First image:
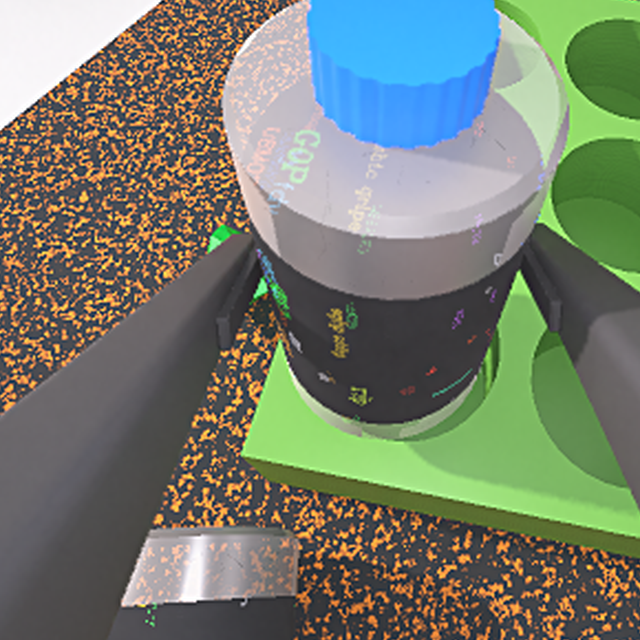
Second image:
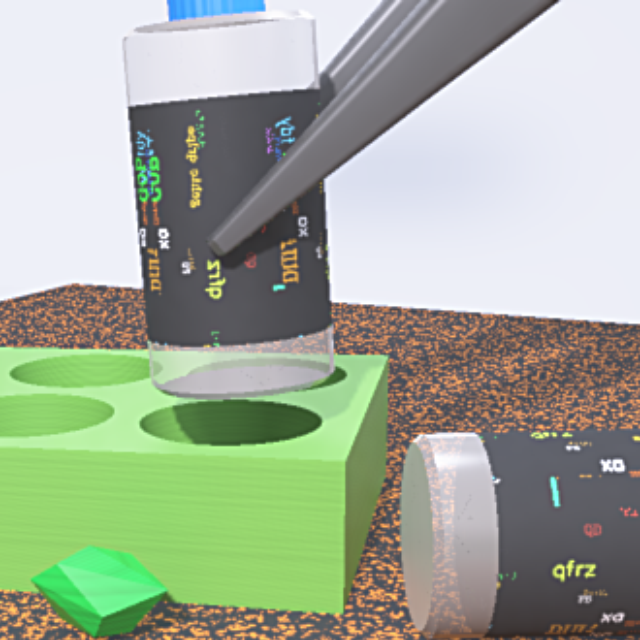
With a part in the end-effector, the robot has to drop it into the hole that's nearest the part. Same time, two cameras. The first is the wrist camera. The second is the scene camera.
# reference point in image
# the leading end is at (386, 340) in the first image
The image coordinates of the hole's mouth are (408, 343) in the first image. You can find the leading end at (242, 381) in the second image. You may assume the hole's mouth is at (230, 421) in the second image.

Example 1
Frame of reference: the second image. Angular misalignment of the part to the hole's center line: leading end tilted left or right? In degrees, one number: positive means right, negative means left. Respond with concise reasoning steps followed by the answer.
Leading end at (242, 381)
50 mm back along its center line: (229, 199)
If it were straight, that would be at (241, 199)
The difference has a component of 11.2 px left
At about 3.74 px/mm, that's 11.2 / 3.74 = 3.0 mm
Its top leans asin(3.0 / 50) = 3° that way, so its leading end points right
Answer: +3
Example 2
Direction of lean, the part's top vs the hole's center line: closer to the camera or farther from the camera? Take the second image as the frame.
Farther
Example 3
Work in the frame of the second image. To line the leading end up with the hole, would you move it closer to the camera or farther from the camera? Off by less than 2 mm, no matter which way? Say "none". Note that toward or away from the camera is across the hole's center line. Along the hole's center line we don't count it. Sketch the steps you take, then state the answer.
The second image: leading end at (242, 381), hole at (230, 421)
The first image: leading end at (386, 340), hole at (408, 343)
Let g be the gap along the axis, d the offset away from the second image's camera, and s the offset to the right in the second image
s ≈ 3.6 mm
In the second image it looks 10.9 mm out along the axis: 0.97 g + 0.25 d = 10.9
In the first image it looks -5.7 mm across the axis (right is positive): 1.0 d = -5.7
Solving: g = 12.7 mm, d = -5.7 mm
Answer: Farther
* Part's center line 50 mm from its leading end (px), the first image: (392, 242)
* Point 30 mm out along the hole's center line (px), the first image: (409, 302)
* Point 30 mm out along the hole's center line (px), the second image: (229, 317)
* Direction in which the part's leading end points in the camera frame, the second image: [0.09, 0.97, 0.24]
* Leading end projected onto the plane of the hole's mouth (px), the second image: (242, 426)
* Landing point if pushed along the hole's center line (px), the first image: (387, 355)
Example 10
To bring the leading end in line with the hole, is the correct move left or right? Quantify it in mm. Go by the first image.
Right, 5.9 mm
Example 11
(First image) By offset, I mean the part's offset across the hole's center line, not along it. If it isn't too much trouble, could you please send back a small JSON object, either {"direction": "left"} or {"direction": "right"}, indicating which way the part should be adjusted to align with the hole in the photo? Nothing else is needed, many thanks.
{"direction": "right"}
